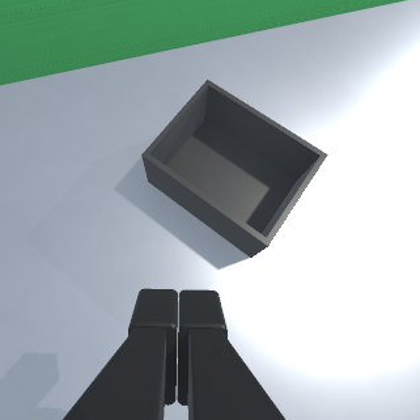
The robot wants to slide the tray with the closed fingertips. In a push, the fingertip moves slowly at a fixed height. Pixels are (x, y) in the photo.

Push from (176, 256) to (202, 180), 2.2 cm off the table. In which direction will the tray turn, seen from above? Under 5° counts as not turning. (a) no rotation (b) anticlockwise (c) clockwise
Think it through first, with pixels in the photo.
In the photo, it goes mostly up.
The center of mass is at (228, 172).
The push's line passes left of the center of mass.
Pushing up, left of the center of mass, turns it clockwise.
Answer: c
